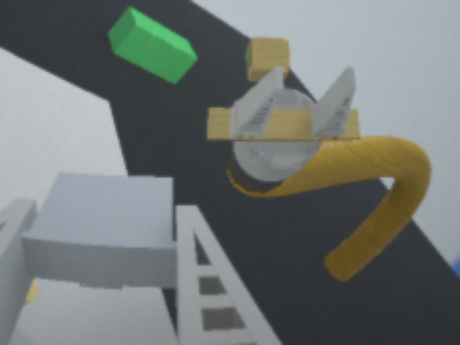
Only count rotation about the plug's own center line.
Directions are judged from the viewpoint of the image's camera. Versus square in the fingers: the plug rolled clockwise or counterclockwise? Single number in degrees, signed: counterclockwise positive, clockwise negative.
-1
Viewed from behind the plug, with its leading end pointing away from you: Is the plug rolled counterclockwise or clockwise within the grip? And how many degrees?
clockwise, 1°
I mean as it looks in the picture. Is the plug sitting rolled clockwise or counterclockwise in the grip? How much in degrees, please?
clockwise, 1°
